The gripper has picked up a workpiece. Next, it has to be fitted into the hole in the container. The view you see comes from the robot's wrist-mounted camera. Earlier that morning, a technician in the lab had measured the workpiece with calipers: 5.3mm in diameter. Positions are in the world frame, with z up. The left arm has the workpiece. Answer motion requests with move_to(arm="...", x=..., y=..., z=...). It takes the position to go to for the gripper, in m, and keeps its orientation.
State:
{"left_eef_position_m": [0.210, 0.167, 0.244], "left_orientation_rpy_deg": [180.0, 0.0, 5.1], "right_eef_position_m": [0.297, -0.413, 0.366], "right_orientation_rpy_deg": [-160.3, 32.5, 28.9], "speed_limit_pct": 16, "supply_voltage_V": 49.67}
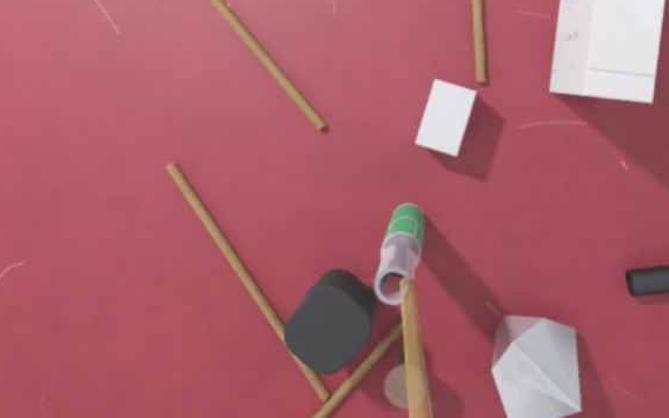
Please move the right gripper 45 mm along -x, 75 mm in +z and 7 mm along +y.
move_to(arm="right", x=0.252, y=-0.406, z=0.441)
